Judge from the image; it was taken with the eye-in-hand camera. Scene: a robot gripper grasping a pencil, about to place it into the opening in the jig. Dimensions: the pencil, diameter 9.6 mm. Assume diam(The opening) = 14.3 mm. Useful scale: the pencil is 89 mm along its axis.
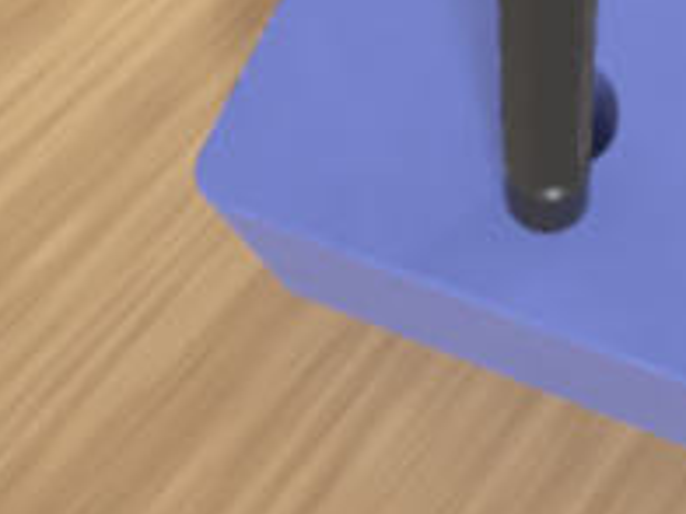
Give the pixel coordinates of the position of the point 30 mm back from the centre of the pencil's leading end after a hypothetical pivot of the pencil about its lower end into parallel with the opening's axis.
(545, 107)

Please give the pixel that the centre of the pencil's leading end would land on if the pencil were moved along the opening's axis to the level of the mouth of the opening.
(547, 202)

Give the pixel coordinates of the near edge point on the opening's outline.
(559, 171)

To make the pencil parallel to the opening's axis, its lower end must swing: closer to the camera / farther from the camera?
farther

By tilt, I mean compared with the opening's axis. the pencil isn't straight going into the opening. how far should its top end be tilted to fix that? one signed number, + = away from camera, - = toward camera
-16°

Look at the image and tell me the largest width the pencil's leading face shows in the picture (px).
66 px

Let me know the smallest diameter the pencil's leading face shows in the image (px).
59 px

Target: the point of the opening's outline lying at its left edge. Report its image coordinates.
(500, 111)

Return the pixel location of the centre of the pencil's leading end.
(547, 200)

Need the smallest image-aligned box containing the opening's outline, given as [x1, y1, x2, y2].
[500, 56, 619, 171]

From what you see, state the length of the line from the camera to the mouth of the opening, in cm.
14.0 cm

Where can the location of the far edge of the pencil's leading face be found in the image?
(547, 171)

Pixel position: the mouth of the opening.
(559, 112)

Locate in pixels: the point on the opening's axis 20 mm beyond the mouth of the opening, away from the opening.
(561, 46)

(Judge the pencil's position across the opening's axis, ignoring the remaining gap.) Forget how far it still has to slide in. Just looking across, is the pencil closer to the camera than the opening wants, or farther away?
closer
